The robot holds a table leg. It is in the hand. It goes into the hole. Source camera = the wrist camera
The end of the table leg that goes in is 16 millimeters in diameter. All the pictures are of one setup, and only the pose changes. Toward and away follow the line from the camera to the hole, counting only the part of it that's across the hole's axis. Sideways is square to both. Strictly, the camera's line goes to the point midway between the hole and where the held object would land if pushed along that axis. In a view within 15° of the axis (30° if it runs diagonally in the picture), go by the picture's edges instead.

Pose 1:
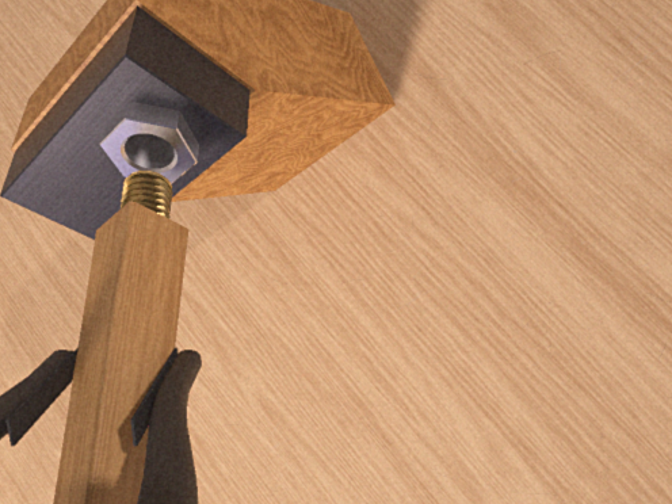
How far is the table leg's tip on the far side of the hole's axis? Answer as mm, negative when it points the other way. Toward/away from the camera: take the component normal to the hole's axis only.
+4.7
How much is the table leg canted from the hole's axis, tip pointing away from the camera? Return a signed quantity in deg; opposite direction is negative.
0

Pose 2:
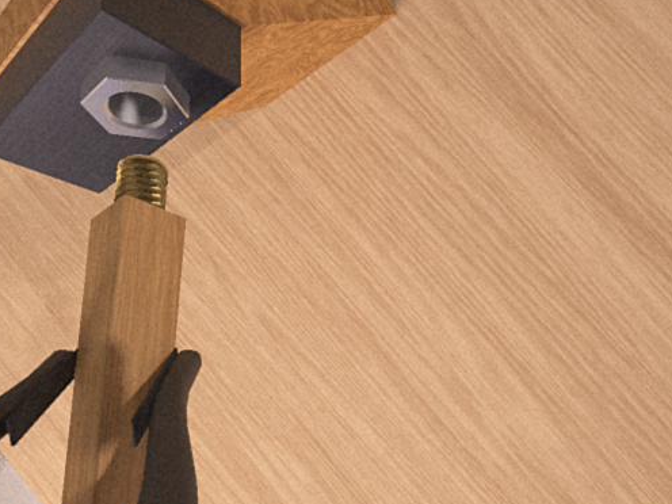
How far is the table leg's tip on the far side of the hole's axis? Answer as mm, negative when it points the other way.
+13.0
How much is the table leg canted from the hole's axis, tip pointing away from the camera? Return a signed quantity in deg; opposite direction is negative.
+2

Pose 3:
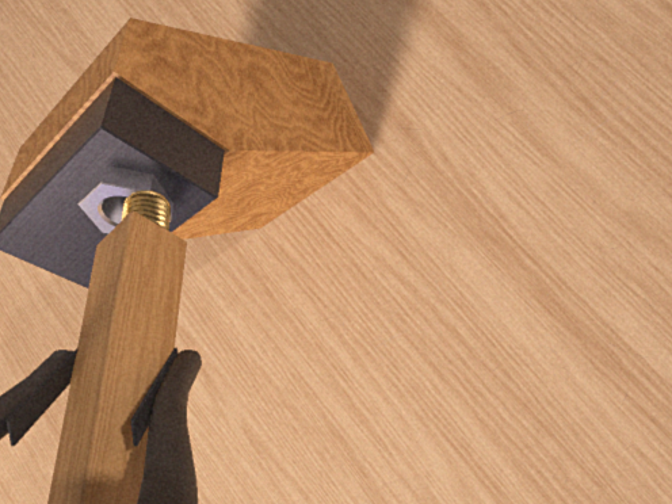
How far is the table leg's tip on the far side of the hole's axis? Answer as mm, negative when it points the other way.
-8.6
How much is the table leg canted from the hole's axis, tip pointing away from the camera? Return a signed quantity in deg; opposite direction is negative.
+9

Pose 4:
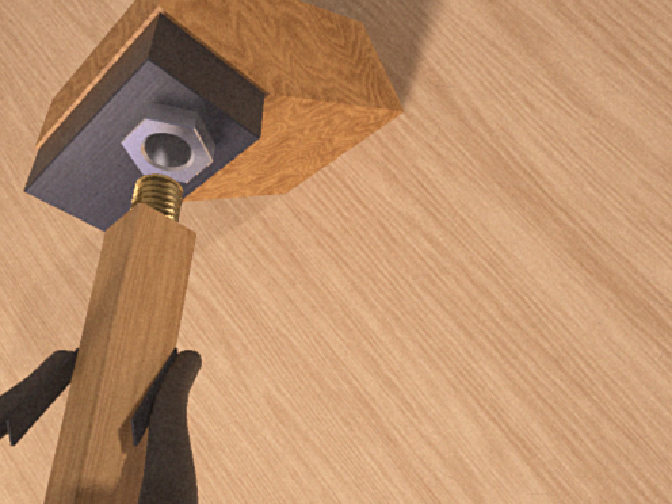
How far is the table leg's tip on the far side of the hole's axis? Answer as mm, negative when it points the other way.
0.0
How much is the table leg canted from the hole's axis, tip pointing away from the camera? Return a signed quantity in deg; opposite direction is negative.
0

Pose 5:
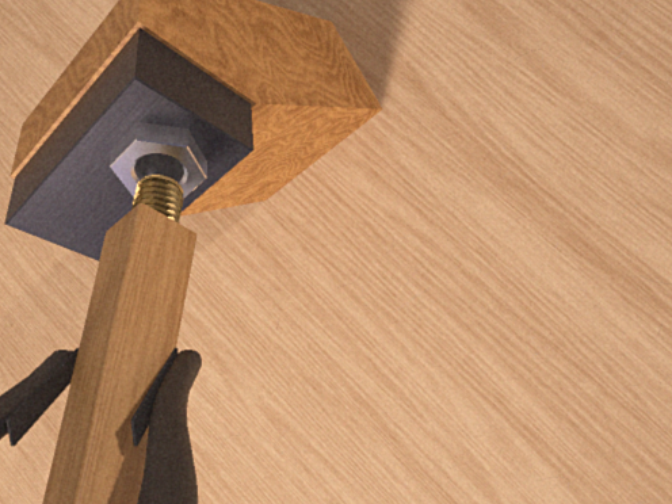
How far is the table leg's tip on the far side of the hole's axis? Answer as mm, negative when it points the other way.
+2.7
